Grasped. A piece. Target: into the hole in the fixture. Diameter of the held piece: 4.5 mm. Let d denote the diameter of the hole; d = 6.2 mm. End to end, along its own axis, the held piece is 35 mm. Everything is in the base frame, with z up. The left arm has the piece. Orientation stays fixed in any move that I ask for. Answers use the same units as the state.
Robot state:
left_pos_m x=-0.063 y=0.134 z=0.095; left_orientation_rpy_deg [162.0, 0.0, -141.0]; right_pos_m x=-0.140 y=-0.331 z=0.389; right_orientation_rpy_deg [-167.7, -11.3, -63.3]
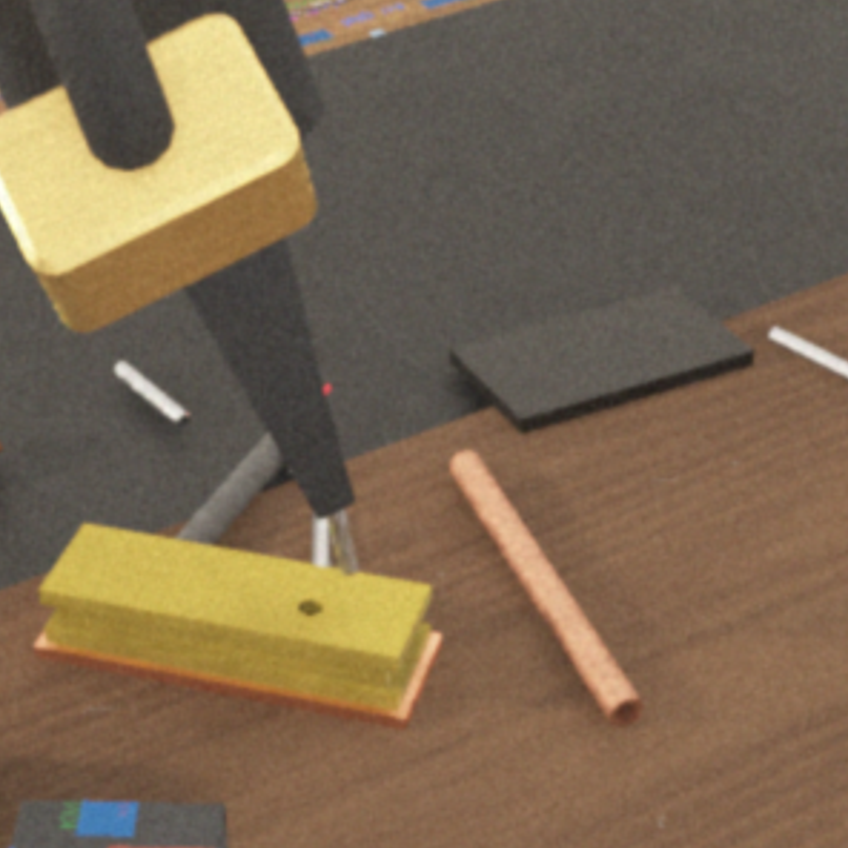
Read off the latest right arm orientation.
[-167.7, -11.3, -63.3]

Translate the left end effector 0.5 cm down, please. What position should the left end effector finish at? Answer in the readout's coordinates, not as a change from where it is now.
x=-0.063 y=0.134 z=0.090

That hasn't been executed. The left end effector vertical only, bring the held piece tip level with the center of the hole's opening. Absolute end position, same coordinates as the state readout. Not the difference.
x=-0.063 y=0.134 z=0.084
